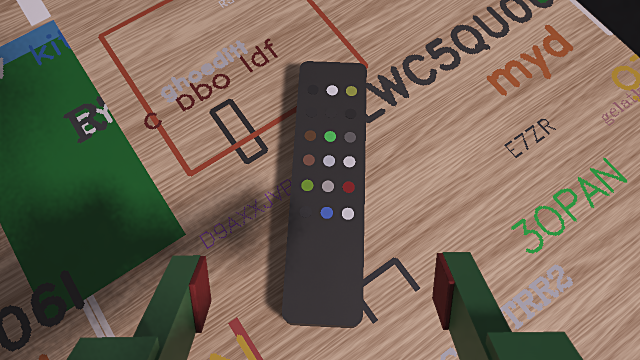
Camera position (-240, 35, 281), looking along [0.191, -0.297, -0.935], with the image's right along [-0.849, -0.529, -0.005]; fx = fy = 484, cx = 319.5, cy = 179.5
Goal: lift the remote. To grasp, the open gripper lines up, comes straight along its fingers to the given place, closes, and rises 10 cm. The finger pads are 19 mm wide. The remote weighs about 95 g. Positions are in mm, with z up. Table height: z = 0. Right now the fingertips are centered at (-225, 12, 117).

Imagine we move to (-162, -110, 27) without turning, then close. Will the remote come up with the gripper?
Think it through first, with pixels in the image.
Open fingertips: (278, 76) and (402, 74)
Their height above the table: 27 mm
Way in: clear.
Between the pads: nothing. They close 5 mm short of it.
Answer: No.

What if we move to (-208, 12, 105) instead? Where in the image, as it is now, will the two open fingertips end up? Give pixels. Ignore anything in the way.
(177, 257) and (384, 255)

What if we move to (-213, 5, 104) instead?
(201, 250) and (405, 247)

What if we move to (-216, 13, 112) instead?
(190, 267) and (407, 265)

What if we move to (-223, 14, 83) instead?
(221, 291) and (409, 289)

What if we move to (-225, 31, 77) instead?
(203, 334) and (391, 332)

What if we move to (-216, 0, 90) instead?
(222, 250) and (412, 248)

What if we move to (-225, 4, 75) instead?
(242, 277) and (421, 275)

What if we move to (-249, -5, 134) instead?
(291, 261) and (539, 258)
